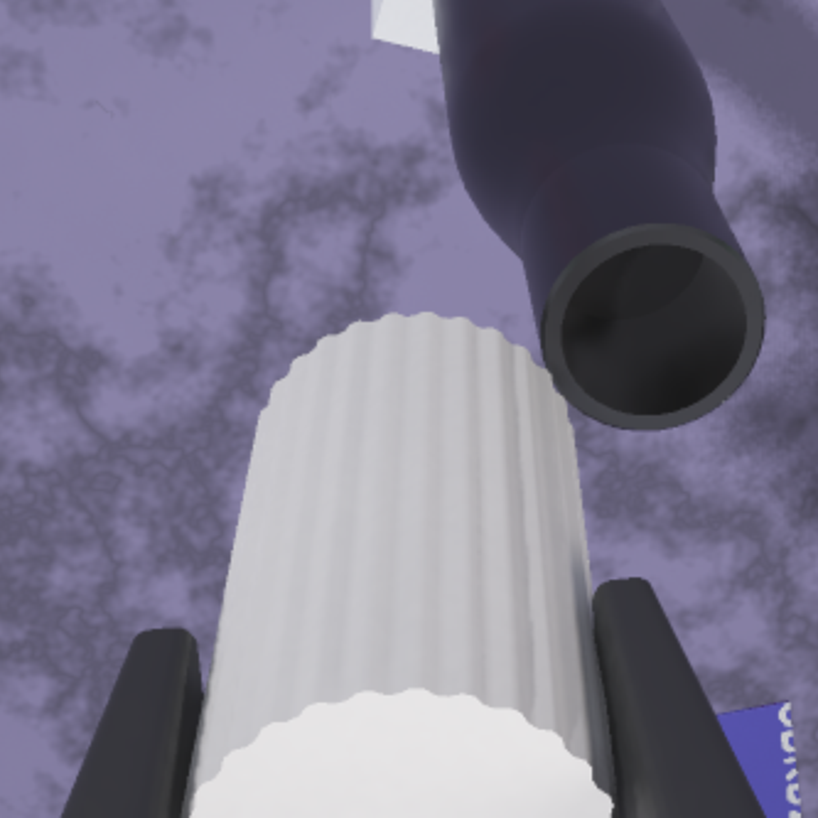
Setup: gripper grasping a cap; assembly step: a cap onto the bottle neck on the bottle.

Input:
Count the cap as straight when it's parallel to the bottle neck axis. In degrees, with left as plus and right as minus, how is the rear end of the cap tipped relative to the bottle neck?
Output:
+3°
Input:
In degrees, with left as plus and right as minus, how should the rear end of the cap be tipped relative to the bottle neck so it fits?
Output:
-3°
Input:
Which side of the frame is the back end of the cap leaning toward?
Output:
Left
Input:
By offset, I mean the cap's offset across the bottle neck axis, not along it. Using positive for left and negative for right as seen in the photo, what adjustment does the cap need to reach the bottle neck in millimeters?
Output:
-15.7 mm
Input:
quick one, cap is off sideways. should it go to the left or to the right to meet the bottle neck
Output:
to the right
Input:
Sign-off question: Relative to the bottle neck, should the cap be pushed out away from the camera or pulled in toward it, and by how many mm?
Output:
In toward the camera, 4.3 mm
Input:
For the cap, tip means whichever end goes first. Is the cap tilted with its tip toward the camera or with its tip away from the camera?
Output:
It's tilted 2° with its tip toward the camera.
